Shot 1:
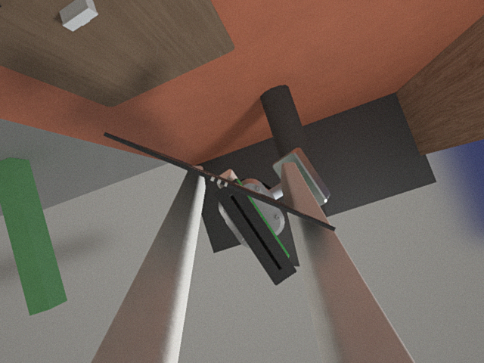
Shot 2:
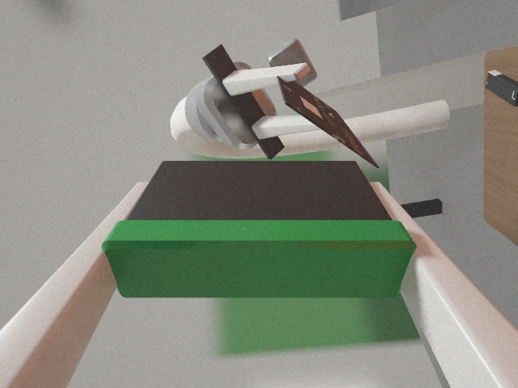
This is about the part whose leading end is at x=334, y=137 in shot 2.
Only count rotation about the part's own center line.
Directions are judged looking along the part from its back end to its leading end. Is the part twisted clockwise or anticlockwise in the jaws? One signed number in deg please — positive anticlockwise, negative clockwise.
-25

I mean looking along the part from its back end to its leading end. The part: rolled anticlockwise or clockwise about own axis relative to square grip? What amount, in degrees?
25° clockwise
